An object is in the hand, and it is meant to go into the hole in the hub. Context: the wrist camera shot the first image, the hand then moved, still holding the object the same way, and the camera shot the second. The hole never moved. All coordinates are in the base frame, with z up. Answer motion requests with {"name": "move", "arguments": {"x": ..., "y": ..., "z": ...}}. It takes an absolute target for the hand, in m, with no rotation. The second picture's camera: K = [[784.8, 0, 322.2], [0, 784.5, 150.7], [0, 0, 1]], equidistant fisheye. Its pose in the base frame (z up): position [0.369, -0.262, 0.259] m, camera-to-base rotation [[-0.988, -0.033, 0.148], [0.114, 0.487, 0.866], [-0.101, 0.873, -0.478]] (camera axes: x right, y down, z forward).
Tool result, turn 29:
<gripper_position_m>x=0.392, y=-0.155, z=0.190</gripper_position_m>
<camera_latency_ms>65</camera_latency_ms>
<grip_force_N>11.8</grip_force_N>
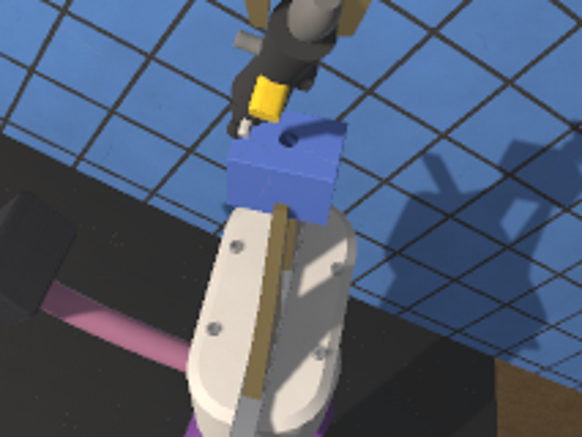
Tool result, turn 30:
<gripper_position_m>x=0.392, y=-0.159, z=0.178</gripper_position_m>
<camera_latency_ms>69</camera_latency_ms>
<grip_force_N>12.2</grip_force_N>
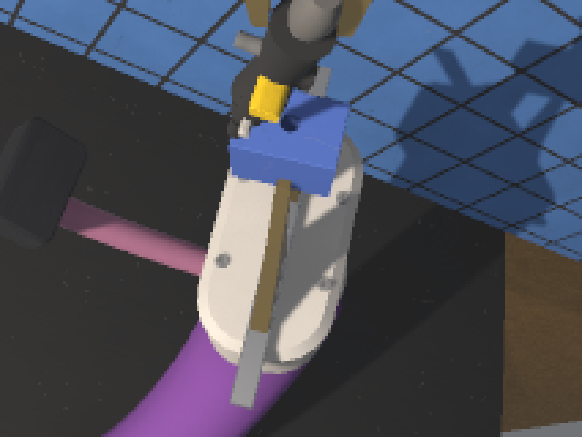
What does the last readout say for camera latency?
69 ms
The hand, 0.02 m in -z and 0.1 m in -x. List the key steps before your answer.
Now at x=0.392, y=-0.159, z=0.178
Move by x=-0.100, y=0.000, z=-0.020
x: 0.392 - 0.100 = 0.292
y: -0.159 + 0.000 = -0.159
z: 0.178 - 0.020 = 0.158
Answer: {"name": "move", "arguments": {"x": 0.292, "y": -0.159, "z": 0.158}}
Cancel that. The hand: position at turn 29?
x=0.392, y=-0.155, z=0.190
